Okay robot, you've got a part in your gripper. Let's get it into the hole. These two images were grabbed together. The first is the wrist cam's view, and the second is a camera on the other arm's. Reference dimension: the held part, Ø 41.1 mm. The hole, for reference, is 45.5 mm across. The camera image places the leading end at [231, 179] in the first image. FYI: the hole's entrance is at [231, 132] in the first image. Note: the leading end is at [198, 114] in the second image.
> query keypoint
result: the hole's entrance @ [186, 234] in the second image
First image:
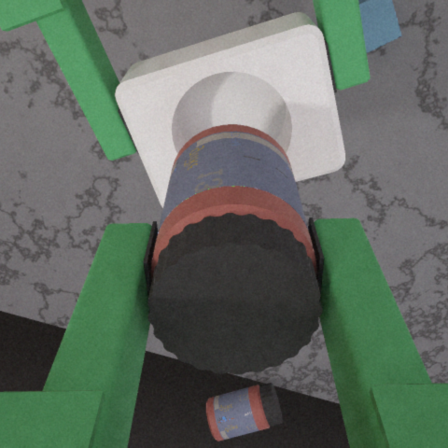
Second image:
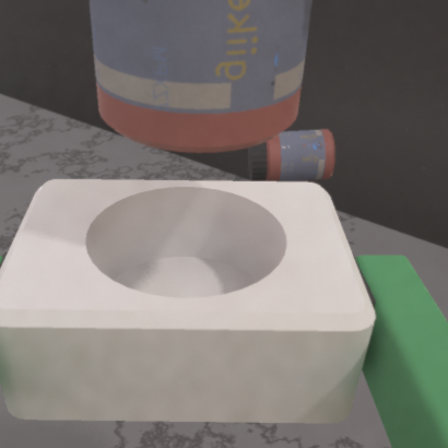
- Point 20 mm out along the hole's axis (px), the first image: [232, 154]
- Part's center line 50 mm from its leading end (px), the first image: [233, 268]
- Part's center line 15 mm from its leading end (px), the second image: [199, 41]
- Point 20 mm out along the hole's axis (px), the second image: [187, 153]
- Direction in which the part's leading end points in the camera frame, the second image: [-0.01, 0.81, 0.59]
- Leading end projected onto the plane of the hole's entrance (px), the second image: [196, 219]
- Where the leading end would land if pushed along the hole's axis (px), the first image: [231, 149]

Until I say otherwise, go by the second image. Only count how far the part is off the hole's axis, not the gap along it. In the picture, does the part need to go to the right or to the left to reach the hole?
It needs to go to the left.

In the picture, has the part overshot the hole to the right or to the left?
It has overshot to the right.

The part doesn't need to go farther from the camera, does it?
No, it doesn't.

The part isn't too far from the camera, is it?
Yes, it is.
